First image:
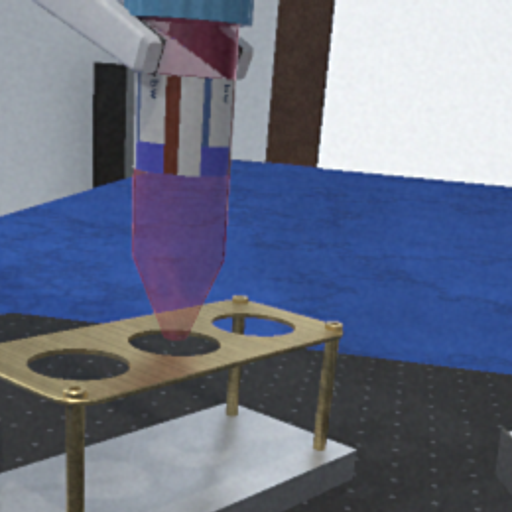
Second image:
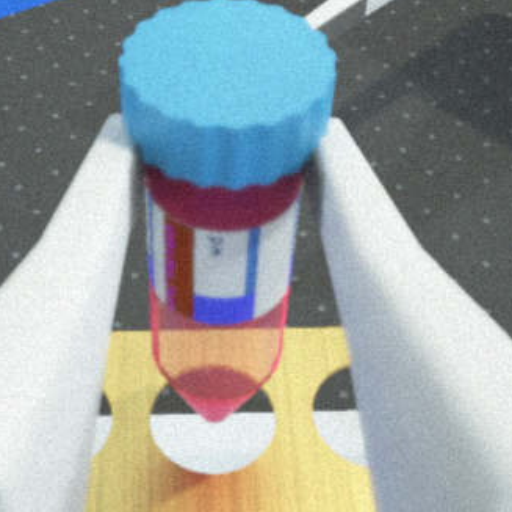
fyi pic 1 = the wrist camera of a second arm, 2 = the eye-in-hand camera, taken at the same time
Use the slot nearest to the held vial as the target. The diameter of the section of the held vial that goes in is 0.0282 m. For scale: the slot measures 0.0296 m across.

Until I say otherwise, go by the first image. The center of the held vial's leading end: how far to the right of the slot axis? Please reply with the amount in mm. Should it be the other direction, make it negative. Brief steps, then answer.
Bottom at [175, 337], slot at [174, 342]
Gap along the axis ≈ 1.7 mm
Pushed straight in, it lands at [174, 342]
Its miss has a component of 0.3 px right
Scale that way ≈ 3.17 px/mm
Offset = 0.3 / 3.17 = 0.1 mm
So: 0.1

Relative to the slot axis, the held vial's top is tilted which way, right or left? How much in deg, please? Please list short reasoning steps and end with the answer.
Bottom at [175, 337]
50 mm back along its center line: [182, 171]
If it were straight, that would be at [182, 171]
The difference has a component of 0.8 px left
At about 3.43 px/mm, that's 0.8 / 3.43 = 0.2 mm
Its top leans asin(0.2 / 50) = 0° that way
So: 0°

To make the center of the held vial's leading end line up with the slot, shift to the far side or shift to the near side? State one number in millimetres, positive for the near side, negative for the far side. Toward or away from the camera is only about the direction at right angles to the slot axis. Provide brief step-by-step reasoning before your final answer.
The first image: bottom at [175, 337], slot at [174, 342]
The second image: bottom at [214, 410], slot at [212, 416]
Let g be the gap along the axis, d the offset away from the first image's camera, and s the offset to the right in the first image
s ≈ 0.1 mm
In the first image it looks 1.5 mm out along the axis: 0.96 g + 0.28 d = 1.5
In the second image it looks 1.3 mm out along the axis: 0.54 g - 0.63 d + 0.56 s = 1.3
Solving: g = 1.7 mm, d = -0.5 mm
So: -0.5
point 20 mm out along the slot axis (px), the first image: [177, 279]
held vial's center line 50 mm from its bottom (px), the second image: [219, 268]
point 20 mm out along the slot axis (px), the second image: [214, 365]
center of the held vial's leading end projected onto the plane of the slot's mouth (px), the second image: [214, 414]

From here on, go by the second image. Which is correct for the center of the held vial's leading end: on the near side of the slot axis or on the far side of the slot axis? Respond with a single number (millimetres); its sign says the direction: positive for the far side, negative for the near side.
0.5

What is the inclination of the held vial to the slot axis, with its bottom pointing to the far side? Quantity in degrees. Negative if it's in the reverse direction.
0
